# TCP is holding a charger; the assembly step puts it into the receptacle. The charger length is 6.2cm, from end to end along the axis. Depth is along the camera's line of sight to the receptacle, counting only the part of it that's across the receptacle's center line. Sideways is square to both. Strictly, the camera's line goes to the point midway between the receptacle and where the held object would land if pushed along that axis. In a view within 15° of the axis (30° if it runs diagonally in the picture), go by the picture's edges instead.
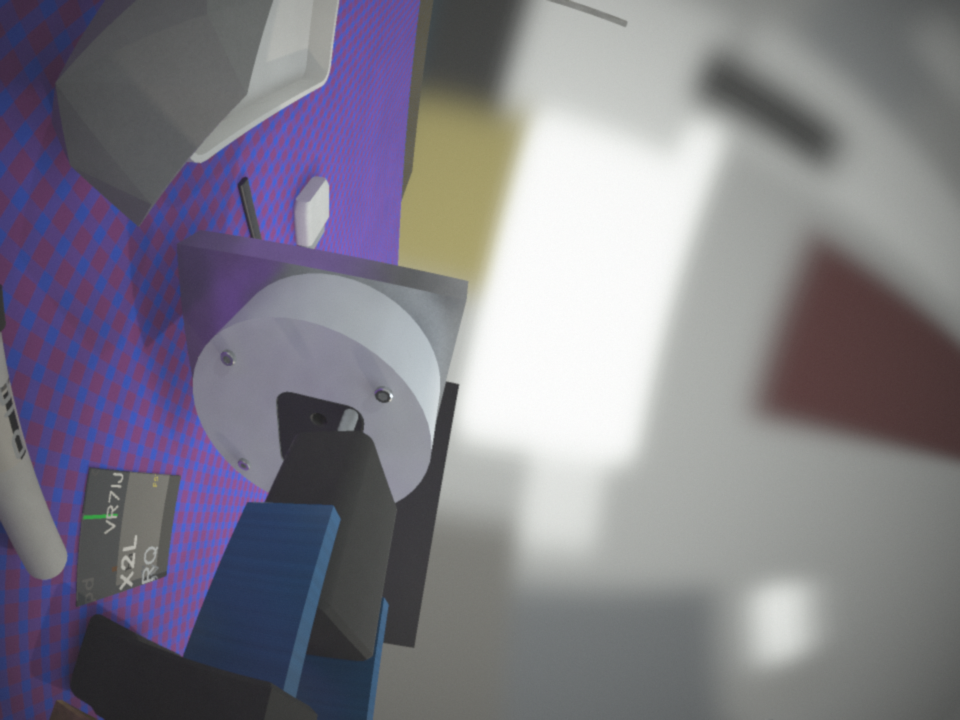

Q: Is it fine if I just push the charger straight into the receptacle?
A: No. Roll the charger 19.4° clockwise, as seen from its back end. Move the charger 11.8 mm left and 12.8 mm away from the camera. Then push it straight in.
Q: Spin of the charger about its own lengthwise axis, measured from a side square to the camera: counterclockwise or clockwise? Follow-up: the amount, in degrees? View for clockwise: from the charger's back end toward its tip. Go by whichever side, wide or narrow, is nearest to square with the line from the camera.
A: Counterclockwise, 28.7°
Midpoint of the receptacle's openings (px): (318, 440)
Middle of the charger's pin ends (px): (359, 438)
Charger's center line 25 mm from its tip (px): (339, 501)
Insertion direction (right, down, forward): [0.01, -0.54, 0.84]
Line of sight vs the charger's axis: 45.0°
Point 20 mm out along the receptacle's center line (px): (300, 486)
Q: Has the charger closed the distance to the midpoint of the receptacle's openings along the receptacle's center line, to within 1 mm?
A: No
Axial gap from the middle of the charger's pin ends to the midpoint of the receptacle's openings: 4.2 mm
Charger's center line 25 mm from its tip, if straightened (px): (339, 503)
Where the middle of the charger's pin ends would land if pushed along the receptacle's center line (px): (362, 429)
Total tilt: 1.3°
